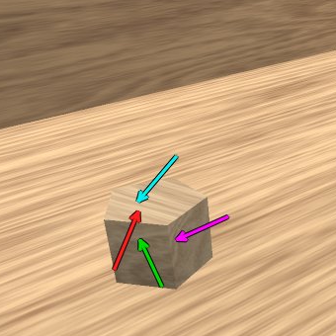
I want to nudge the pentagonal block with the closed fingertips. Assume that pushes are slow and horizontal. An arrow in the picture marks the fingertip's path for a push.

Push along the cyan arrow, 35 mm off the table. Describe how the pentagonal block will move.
It slides, and turns counterclockwise by about 15° (seen from above).
